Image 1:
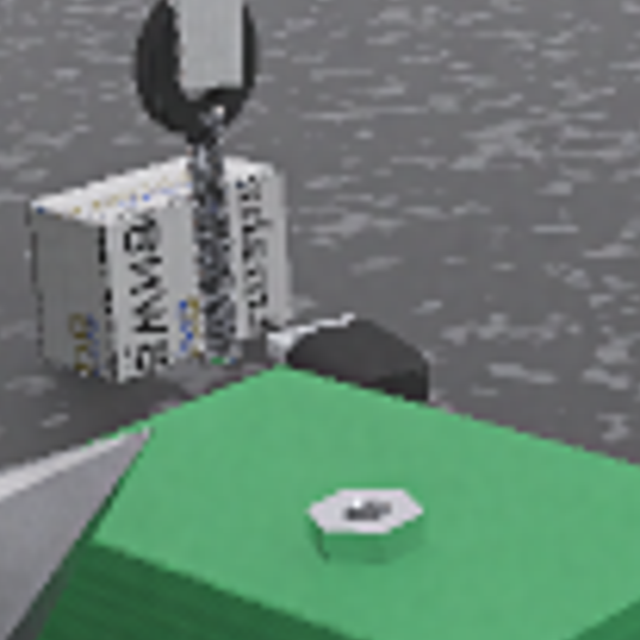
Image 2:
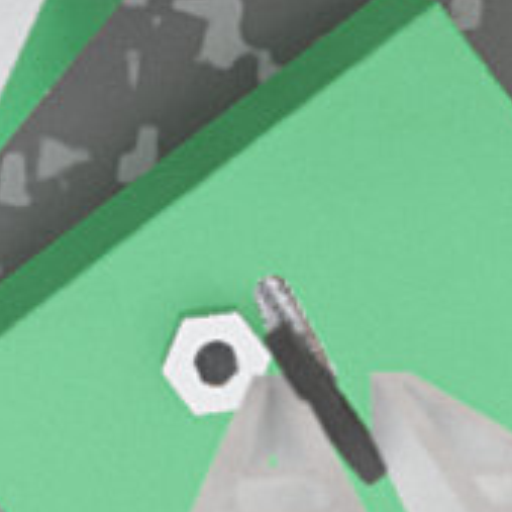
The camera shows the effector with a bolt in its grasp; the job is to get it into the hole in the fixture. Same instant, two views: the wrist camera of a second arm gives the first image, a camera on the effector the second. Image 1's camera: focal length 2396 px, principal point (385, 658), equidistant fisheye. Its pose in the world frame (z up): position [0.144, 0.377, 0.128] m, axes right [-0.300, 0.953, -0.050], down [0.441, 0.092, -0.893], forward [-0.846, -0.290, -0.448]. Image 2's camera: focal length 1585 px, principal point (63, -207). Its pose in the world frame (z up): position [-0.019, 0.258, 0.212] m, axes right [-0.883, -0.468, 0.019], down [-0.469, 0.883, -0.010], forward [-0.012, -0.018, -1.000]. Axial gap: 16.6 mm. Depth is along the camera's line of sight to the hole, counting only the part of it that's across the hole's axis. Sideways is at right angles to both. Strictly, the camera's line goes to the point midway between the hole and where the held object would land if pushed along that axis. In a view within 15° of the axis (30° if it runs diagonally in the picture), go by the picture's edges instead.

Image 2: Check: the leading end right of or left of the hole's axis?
Right
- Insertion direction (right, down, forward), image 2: [-0.02, 0.01, 1.00]
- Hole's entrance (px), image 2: (216, 363)
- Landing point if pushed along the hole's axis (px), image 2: (250, 248)
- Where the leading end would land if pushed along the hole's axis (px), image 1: (233, 511)
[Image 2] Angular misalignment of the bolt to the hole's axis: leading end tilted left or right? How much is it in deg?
0 deg
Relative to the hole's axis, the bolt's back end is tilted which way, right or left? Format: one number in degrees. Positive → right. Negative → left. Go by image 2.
0
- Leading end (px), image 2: (272, 293)
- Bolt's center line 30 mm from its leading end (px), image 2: (326, 402)
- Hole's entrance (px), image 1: (365, 510)
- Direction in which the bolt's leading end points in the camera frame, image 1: [0.05, 0.89, 0.45]
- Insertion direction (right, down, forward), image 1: [0.05, 0.89, 0.45]
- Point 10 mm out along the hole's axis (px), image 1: (359, 417)
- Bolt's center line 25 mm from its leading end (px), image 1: (202, 111)
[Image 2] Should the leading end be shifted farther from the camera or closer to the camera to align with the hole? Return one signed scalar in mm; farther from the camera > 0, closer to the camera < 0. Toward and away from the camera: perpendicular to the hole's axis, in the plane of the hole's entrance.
10.6
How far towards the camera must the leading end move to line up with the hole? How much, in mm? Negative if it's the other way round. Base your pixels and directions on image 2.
-10.6
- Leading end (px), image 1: (221, 356)
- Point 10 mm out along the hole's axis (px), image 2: (227, 396)
